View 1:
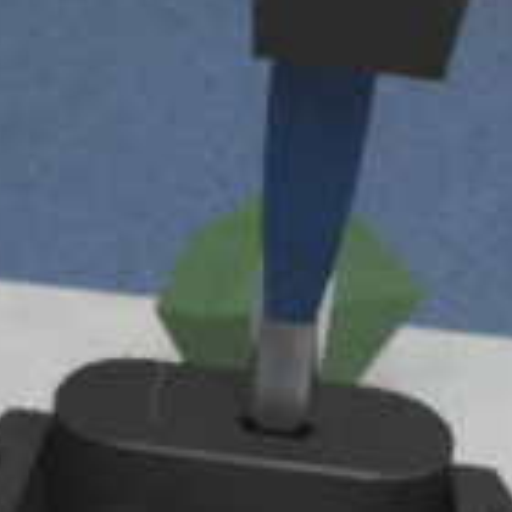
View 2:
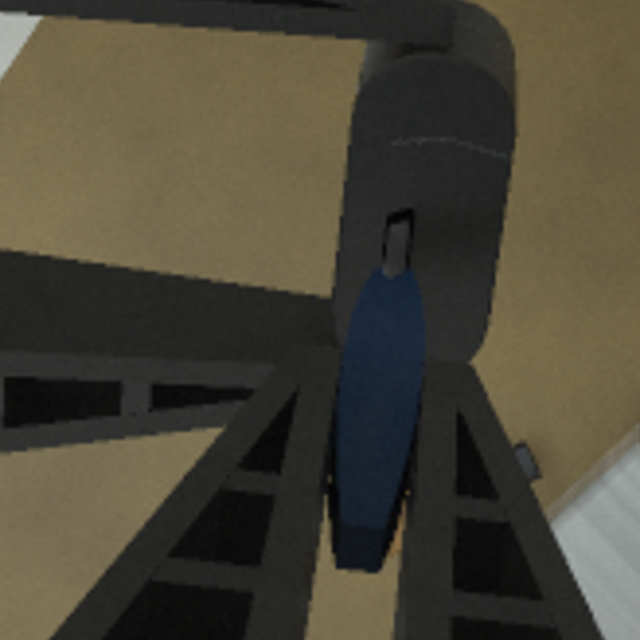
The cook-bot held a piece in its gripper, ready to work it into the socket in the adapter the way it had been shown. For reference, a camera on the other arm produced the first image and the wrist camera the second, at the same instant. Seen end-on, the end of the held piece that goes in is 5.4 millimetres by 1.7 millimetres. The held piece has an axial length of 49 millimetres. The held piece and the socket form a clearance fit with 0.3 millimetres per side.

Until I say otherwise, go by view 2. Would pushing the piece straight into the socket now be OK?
Yes. It's lined up and straight, so guide it straight in.
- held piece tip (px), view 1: (276, 426)
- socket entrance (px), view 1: (276, 427)
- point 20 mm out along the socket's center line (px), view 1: (309, 178)
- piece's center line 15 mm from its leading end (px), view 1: (300, 241)
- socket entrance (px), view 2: (398, 240)
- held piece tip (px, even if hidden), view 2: (397, 240)
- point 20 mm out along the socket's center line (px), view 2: (385, 346)
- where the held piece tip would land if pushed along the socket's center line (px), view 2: (398, 240)
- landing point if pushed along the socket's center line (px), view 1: (276, 427)
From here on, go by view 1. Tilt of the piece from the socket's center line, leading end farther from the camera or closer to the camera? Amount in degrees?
0°
